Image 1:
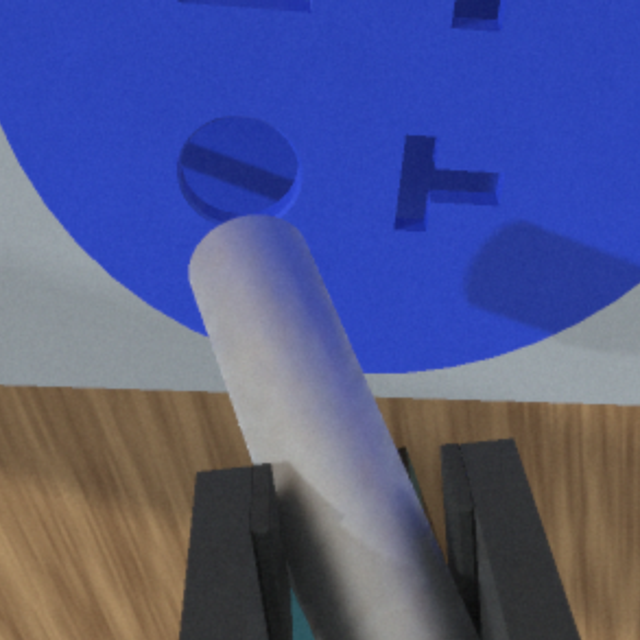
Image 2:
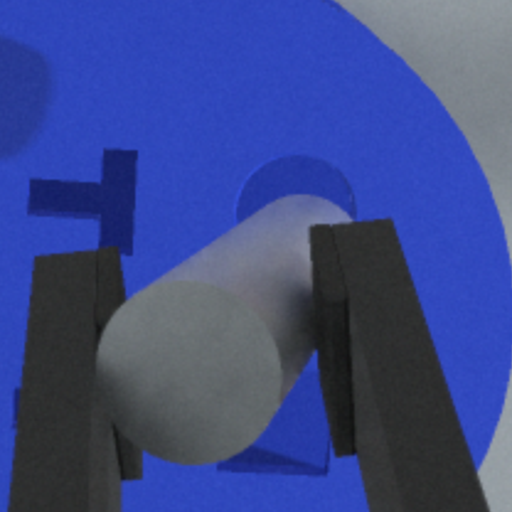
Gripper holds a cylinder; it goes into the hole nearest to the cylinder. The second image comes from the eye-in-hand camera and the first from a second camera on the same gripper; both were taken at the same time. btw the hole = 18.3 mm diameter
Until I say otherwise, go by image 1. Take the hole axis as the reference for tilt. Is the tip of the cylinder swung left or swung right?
It's swung left.
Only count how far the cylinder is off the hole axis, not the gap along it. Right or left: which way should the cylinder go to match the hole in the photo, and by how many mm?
Left, 1 mm
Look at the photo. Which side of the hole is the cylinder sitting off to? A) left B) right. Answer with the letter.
B
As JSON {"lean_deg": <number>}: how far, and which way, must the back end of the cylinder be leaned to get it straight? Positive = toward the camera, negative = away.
{"lean_deg": 6}
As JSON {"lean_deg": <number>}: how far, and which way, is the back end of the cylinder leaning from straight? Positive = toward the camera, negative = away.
{"lean_deg": -6}
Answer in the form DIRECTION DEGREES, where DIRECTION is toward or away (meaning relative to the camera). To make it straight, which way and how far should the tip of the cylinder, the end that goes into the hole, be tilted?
away 6
